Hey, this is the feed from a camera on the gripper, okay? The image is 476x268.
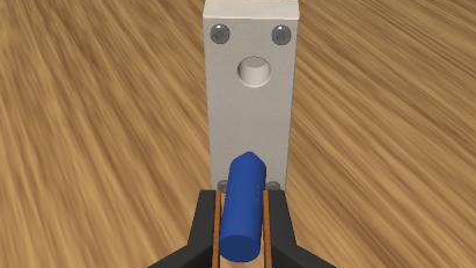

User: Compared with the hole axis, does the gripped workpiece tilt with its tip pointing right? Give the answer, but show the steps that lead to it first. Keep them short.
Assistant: Tip at [249, 155]
30 mm back along its center line: [240, 231]
If it were straight, that would be at [246, 232]
The difference has a component of 5.4 px left
At about 4.02 px/mm, that's 5.4 / 4.02 = 1.3 mm
Its rear end leans asin(1.3 / 30) = 2° that way, so its tip points right
Answer: yes
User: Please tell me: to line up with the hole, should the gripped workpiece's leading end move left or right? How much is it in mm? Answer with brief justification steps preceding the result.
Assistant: Tip at [249, 155], hole at [254, 72]
Gap along the axis ≈ 41.5 mm
Pushed straight in, it lands at [253, 78]
Its miss has a component of 0.6 px left
Scale that way ≈ 2.91 px/mm
Offset = 0.6 / 2.91 = 0.2 mm
Answer: right, 0.2 mm
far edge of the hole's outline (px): [253, 86]
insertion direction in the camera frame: [0.04, -0.70, 0.71]
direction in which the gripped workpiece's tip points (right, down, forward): [0.08, -0.70, 0.71]
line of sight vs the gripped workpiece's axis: 40°
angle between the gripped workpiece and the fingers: 5°
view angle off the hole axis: 31°
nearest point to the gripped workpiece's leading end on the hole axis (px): [250, 148]
